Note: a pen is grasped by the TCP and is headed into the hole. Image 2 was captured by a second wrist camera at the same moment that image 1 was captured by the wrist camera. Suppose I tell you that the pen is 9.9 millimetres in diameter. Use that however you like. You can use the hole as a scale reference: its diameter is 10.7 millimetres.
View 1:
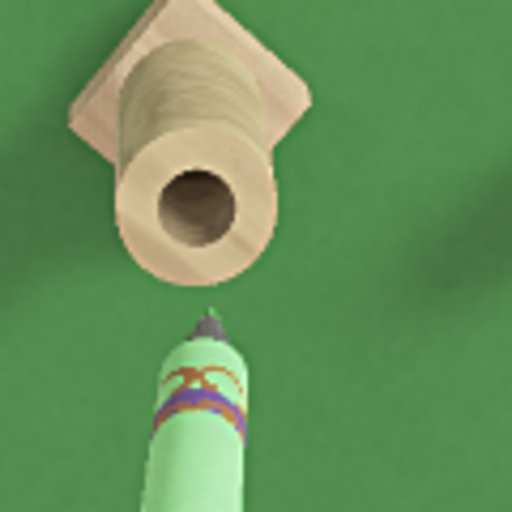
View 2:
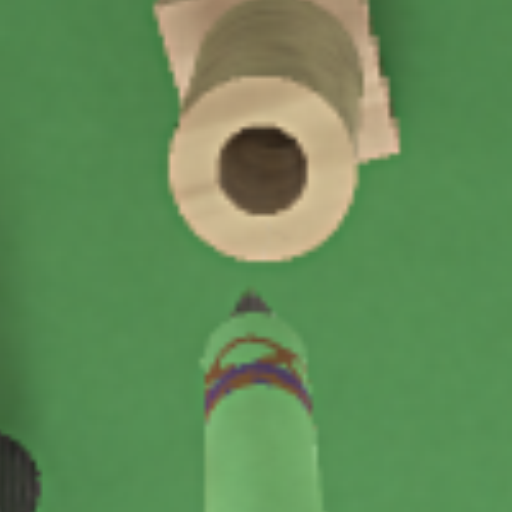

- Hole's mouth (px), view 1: x=196, y=208
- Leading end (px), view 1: x=211, y=311
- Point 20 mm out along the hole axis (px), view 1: x=201, y=269
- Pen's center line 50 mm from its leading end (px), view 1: x=192, y=498
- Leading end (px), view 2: x=249, y=292
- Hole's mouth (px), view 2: x=262, y=170
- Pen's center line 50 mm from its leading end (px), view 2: x=262, y=482
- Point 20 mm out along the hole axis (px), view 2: x=251, y=229
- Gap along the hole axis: 35 mm
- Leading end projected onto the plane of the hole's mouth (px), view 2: x=268, y=181
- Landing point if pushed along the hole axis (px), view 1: x=201, y=199
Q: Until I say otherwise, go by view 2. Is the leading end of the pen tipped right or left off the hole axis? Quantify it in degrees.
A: Left, 4°
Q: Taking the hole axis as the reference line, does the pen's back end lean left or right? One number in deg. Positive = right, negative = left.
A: 4
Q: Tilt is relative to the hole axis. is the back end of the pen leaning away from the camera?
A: no
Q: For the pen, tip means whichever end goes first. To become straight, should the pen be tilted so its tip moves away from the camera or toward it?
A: It should be tilted so its tip moves toward the camera.
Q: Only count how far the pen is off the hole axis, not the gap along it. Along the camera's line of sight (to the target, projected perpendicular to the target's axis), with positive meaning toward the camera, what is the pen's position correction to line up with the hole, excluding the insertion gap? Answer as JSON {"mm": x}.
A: {"mm": 1}
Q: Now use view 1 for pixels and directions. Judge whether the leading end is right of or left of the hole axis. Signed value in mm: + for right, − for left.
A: 1
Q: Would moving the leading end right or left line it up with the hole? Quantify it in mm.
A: Left, 1 mm
